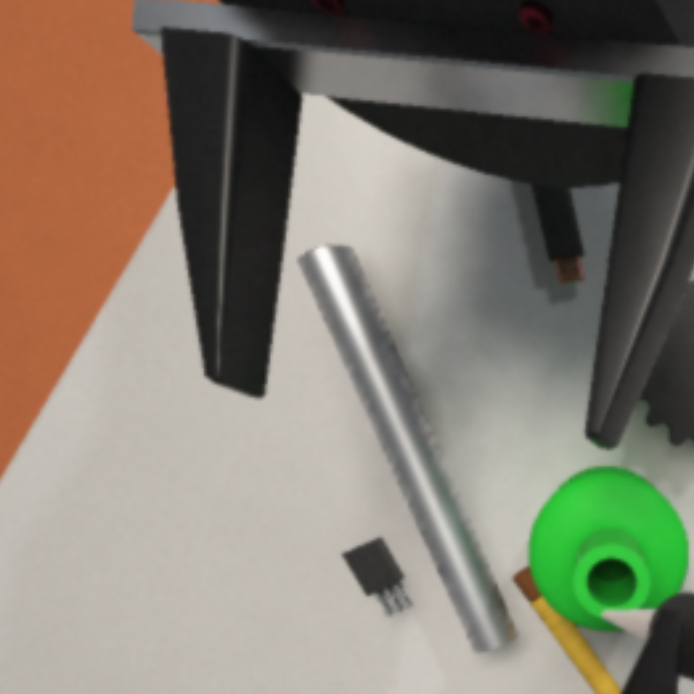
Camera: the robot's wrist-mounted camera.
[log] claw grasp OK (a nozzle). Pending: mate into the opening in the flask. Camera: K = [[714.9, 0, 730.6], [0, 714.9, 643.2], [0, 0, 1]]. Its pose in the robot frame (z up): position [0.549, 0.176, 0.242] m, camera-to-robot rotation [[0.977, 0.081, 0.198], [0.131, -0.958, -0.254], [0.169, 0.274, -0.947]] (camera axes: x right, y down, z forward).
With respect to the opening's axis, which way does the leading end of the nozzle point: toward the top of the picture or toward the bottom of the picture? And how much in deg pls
6 deg down
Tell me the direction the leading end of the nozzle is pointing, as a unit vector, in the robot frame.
[-0.39, -0.15, -0.91]
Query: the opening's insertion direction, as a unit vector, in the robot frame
[0.00, 0.00, -1.00]
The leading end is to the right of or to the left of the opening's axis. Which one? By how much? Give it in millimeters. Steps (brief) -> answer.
Leading end at [605, 614], opening at [611, 582]
Gap along the axis ≈ 26.9 mm
Pushed straight in, it lands at [605, 586]
Its miss has a component of 6.9 px to the left
Scale that way ≈ 4.54 px/mm
Offset = 6.9 / 4.54 = 1.5 mm
=> 1.5 mm left
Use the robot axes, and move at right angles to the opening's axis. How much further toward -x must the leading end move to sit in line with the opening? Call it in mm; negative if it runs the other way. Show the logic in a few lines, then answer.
Move to the right ≈ 1.5 mm, along [0.99, 0.13, 0.00]
Move toward the bottom of the picture ≈ -0.8 mm, along [0.13, -0.99, 0.00]
x: 1.5 × 0.99 + -0.8 × 0.13 = 1.4 mm
=> -1.4
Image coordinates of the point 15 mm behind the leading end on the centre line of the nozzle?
[641, 623]
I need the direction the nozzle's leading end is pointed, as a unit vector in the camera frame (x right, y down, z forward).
[-0.55, -0.13, 0.82]
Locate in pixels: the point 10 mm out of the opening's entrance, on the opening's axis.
[612, 591]
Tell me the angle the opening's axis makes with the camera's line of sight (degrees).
11
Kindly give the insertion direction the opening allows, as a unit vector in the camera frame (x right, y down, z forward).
[-0.17, -0.27, 0.95]
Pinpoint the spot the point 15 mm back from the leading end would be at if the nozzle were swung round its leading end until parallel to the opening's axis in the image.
[605, 635]
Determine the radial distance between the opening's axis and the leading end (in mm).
1.7
